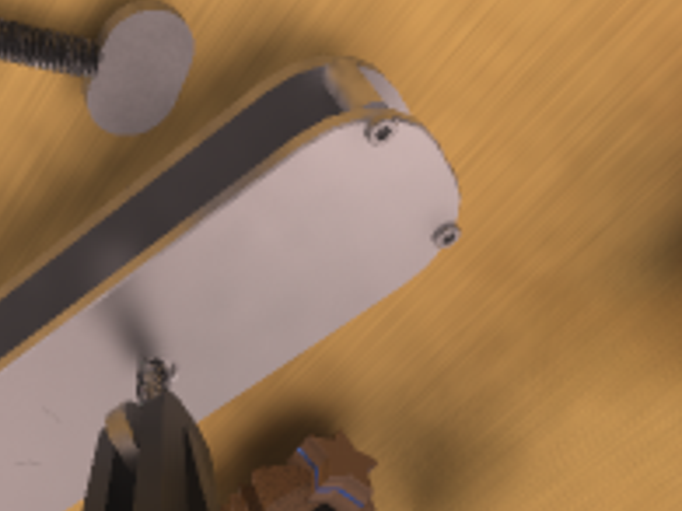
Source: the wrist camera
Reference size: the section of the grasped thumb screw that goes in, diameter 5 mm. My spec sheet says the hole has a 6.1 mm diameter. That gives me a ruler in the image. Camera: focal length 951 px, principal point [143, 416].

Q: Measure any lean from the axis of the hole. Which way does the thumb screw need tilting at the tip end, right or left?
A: Left
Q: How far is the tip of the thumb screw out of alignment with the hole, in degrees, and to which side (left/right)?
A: 8 degrees, right
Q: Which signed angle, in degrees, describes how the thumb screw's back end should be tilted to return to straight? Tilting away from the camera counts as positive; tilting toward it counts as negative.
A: +24°
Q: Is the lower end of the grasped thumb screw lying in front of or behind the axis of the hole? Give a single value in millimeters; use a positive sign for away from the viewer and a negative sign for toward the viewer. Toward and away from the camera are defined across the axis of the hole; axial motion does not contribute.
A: -3.2
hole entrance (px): [159, 375]
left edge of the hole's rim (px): [141, 382]
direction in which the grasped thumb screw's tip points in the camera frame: [-0.02, -0.51, 0.86]
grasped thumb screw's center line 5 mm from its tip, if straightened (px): [160, 393]
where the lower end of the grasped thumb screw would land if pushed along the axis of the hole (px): [150, 364]
